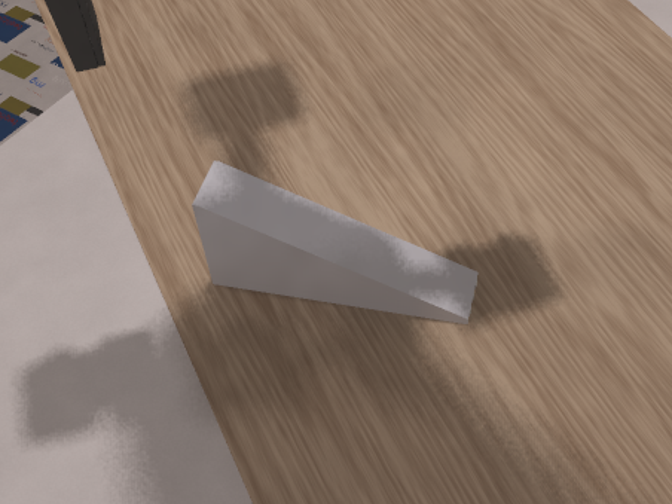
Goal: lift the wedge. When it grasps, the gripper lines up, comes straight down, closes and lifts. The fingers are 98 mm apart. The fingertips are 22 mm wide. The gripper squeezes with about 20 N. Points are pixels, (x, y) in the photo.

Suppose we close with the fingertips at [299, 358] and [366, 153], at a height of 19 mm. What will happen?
It's held firmly, and lifts cleanly.
